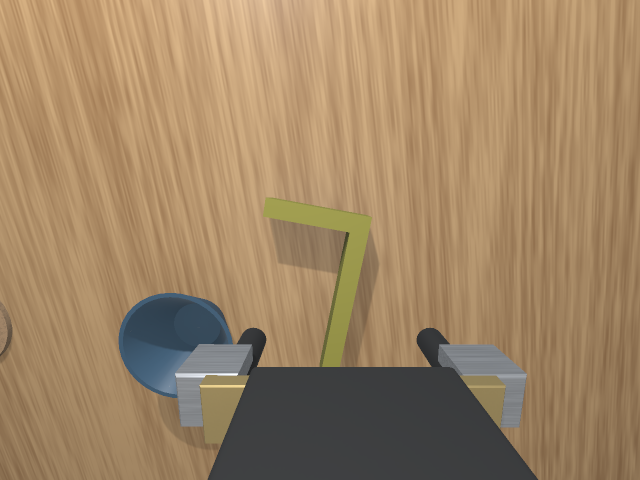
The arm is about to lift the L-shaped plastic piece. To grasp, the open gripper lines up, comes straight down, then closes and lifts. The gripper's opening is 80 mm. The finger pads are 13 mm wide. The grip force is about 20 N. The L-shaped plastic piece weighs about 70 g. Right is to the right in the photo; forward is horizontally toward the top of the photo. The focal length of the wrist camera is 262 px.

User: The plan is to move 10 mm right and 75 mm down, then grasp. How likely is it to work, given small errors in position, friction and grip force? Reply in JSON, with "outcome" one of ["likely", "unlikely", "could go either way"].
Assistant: {"outcome": "could go either way"}
